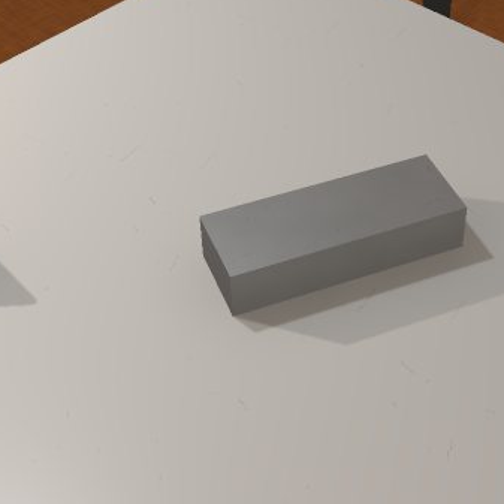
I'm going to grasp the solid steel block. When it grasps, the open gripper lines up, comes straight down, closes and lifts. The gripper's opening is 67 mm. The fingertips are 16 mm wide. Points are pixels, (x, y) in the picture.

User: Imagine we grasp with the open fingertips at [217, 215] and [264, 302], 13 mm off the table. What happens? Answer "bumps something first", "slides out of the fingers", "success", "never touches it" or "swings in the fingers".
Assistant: swings in the fingers
